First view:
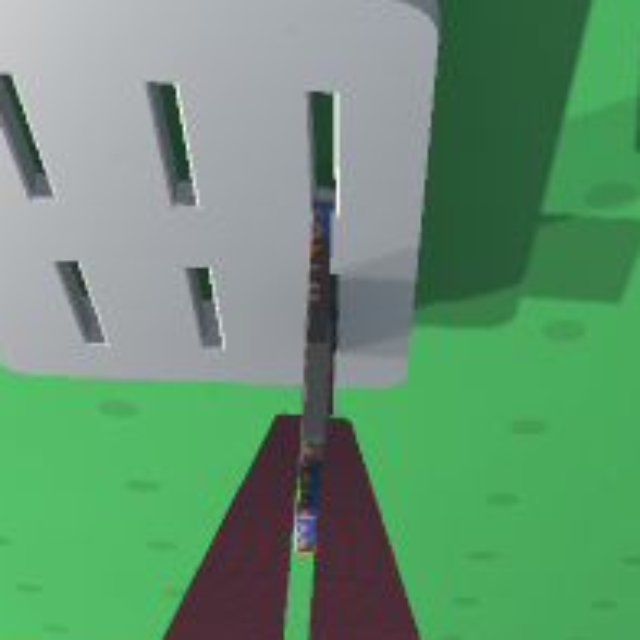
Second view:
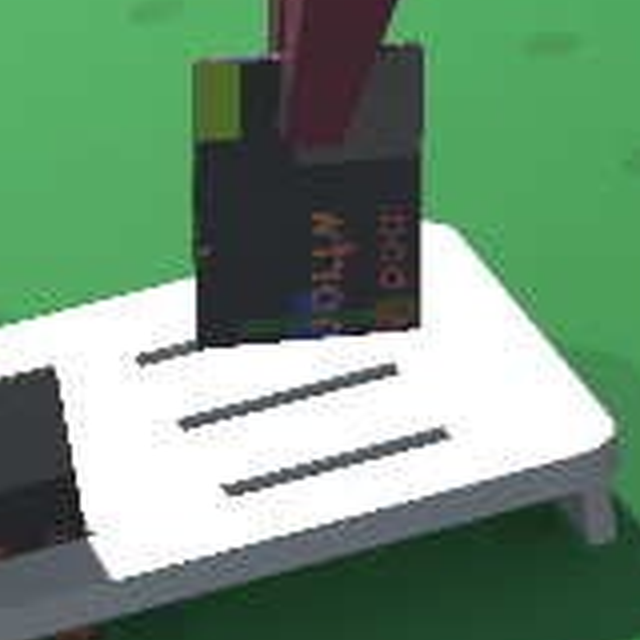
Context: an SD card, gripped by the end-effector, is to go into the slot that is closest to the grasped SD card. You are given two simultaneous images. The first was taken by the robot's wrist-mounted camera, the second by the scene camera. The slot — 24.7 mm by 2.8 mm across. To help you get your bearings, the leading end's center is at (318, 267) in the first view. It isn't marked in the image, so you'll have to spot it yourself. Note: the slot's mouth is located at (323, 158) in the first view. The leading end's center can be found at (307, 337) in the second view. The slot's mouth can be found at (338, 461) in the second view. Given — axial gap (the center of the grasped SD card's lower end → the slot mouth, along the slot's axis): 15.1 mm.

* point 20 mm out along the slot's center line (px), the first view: (315, 298)
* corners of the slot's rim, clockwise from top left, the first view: (309, 93), (334, 95), (335, 215), (314, 214)
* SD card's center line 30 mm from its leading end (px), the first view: (309, 484)
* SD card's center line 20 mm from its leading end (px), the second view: (307, 161)
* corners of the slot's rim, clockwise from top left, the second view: (224, 486), (444, 427), (452, 437), (231, 496)
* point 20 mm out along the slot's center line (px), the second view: (310, 292)
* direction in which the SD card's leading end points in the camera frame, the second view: [-0.01, 0.92, 0.40]
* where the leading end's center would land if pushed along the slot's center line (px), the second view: (328, 464)
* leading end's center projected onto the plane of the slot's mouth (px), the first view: (324, 164)

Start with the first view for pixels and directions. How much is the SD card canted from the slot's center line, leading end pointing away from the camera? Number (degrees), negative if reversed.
9

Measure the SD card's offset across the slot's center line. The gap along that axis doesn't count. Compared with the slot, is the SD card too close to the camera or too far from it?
Too far

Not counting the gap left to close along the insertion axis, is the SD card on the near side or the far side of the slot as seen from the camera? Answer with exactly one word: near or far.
far

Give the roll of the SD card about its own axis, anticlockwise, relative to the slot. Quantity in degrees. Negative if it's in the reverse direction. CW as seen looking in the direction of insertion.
-3

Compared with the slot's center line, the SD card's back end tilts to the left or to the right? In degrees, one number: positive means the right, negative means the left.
1

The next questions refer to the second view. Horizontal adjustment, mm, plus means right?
1 mm

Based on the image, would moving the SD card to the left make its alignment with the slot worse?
Yes
